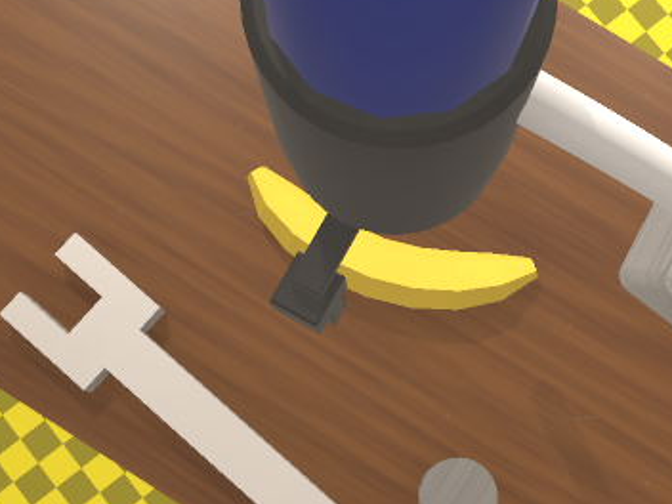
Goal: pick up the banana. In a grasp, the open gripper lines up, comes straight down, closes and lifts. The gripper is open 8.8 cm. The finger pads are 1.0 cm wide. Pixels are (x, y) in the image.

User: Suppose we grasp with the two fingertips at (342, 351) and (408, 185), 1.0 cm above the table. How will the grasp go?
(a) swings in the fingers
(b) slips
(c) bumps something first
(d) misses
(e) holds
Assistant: e
